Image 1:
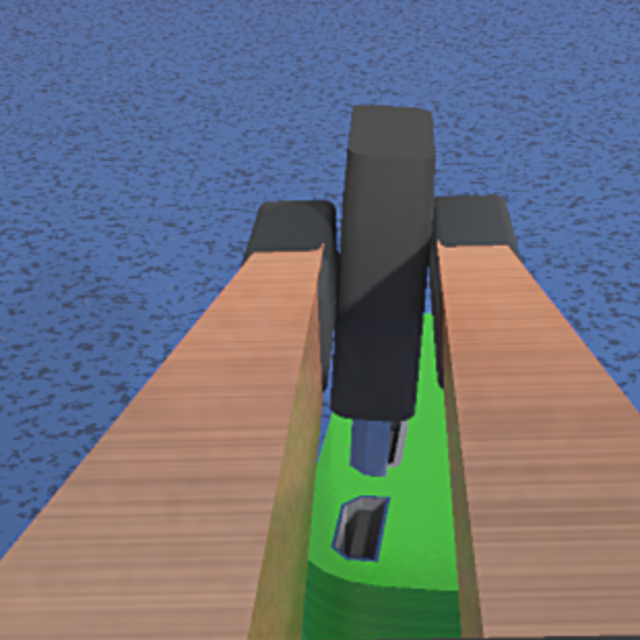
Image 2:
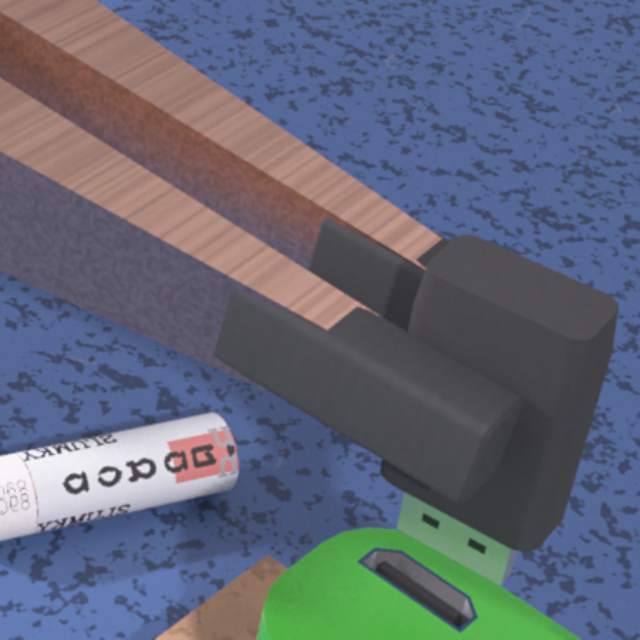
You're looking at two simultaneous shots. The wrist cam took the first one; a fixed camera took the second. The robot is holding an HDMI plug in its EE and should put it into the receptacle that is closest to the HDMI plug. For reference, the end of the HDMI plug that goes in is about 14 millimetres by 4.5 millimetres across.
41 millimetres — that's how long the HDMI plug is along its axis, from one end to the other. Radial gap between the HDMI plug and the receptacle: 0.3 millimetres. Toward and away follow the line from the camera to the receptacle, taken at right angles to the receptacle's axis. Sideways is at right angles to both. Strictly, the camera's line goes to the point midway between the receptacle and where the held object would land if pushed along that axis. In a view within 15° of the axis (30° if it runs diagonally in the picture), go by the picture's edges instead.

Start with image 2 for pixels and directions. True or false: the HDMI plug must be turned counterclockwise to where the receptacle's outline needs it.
False

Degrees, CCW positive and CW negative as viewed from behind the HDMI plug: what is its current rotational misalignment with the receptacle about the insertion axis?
6°

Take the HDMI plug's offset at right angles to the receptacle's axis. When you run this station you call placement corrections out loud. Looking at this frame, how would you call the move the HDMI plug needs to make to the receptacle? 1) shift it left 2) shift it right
1

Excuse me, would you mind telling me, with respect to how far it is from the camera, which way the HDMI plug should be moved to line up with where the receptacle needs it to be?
Farther from the camera

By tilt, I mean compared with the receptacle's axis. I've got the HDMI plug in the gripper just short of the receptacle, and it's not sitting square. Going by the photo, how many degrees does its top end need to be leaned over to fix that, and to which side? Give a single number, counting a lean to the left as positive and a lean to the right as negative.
-2°

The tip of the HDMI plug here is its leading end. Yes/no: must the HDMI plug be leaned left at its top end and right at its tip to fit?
no

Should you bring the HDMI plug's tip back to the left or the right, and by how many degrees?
The left, 2°

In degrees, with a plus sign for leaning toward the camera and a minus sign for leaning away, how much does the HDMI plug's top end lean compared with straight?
+3°

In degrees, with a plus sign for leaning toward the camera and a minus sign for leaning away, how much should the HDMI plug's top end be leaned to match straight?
-3°

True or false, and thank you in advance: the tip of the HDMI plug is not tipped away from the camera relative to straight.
False
